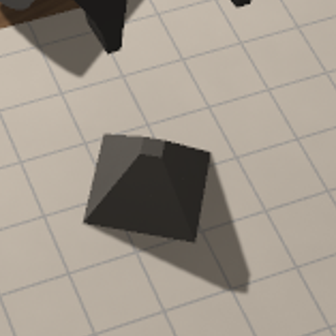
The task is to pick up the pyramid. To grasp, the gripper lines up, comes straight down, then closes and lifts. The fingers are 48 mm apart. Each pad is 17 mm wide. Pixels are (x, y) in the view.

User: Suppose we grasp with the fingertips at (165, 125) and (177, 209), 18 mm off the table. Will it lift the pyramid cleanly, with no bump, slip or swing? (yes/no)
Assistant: no
